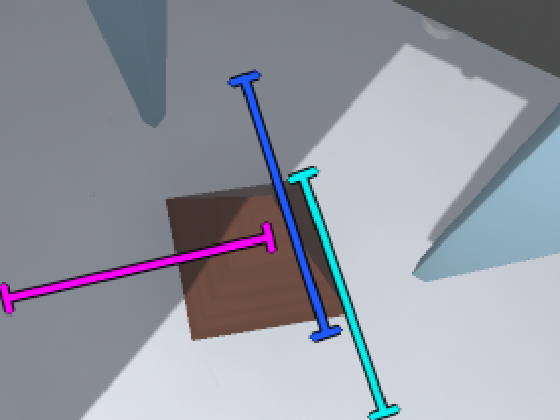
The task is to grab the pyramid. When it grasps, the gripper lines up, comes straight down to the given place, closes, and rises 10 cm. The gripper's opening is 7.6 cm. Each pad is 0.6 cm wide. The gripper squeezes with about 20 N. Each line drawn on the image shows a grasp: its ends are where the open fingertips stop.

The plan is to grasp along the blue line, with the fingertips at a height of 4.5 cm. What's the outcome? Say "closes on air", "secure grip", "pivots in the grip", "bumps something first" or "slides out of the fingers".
closes on air
